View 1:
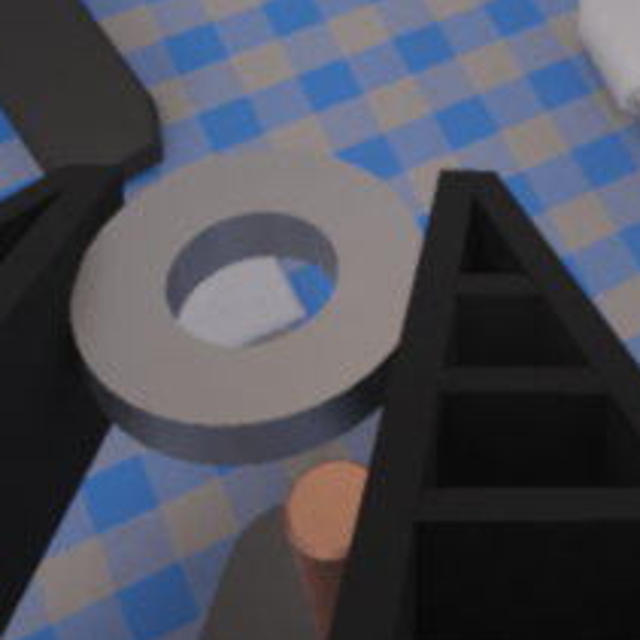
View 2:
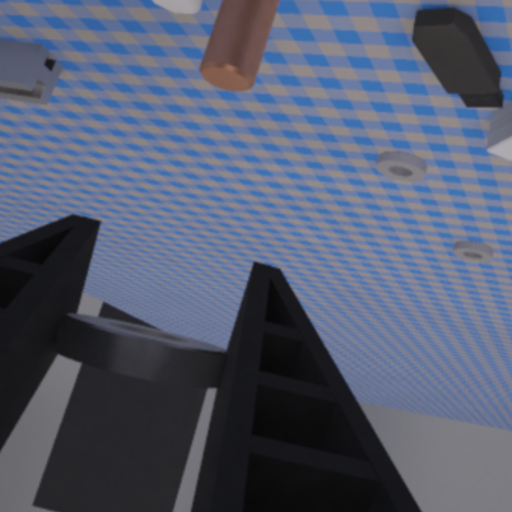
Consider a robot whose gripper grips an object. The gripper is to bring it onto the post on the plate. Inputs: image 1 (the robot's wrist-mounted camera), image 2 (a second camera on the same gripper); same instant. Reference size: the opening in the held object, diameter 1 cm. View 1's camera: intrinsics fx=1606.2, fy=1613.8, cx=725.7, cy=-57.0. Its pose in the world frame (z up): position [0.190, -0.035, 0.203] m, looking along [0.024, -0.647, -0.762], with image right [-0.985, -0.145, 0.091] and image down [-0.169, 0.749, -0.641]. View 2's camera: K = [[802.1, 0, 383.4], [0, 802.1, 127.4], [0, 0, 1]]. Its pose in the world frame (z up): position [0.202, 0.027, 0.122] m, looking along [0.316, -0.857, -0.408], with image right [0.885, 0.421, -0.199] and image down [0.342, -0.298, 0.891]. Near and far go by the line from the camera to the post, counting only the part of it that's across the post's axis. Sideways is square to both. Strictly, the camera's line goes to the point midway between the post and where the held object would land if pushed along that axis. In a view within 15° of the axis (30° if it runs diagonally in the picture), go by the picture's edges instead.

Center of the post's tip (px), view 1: [334, 504]
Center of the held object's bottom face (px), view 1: [260, 320]
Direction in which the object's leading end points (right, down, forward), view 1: [-0.08, 0.77, 0.64]
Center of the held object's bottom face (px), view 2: [148, 332]
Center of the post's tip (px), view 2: [225, 80]
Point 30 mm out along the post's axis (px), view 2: [161, 279]
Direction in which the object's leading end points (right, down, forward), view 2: [0.23, -0.94, 0.24]
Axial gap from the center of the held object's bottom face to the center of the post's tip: 37 mm
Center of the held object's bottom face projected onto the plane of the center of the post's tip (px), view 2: [231, 73]
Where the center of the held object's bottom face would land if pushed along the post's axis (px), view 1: [321, 538]
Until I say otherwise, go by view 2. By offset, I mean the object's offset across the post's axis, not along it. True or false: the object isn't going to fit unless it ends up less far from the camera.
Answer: False
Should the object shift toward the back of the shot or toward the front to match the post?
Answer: Toward the back
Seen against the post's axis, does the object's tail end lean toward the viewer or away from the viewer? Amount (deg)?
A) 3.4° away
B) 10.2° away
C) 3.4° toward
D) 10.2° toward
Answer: B
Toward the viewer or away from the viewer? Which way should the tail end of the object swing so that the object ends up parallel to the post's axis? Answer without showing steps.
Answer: Toward
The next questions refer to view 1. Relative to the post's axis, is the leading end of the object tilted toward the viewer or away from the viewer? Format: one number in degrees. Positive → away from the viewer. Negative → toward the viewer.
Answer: -9.7
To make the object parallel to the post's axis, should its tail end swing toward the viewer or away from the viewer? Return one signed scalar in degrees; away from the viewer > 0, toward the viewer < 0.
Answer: -9.7
